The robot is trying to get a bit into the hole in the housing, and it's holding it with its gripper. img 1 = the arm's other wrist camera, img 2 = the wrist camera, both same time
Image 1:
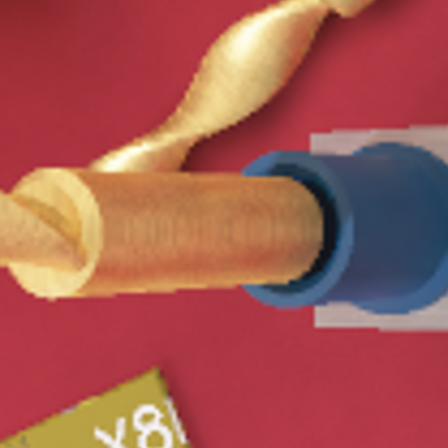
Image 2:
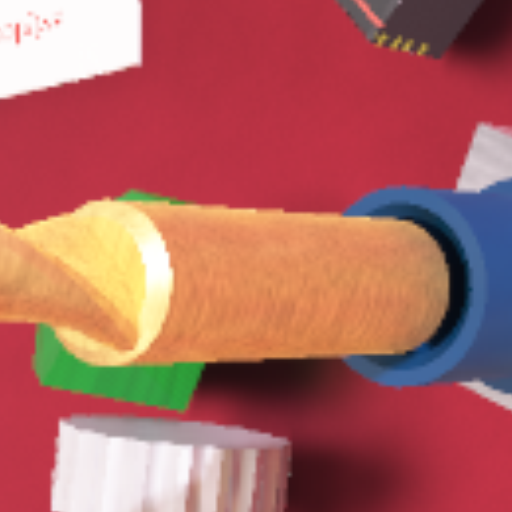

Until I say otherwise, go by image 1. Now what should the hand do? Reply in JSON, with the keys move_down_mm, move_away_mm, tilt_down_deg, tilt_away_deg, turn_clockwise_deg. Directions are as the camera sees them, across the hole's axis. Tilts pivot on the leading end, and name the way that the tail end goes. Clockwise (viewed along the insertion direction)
{"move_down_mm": 0.0, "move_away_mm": -0.1, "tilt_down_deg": 0, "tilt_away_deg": 0, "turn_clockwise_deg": 0}
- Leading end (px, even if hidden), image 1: x=284, y=229
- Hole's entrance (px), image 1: x=285, y=229
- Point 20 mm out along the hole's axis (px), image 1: x=175, y=229
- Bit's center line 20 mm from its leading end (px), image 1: x=174, y=231
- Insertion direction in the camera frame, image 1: [0.47, 0.00, 0.88]
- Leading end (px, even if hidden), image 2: x=399, y=286
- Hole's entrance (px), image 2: x=399, y=286
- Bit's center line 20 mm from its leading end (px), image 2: x=261, y=284
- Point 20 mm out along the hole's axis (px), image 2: x=261, y=286
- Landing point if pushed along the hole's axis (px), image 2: x=400, y=286
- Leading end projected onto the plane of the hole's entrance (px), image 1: x=284, y=229
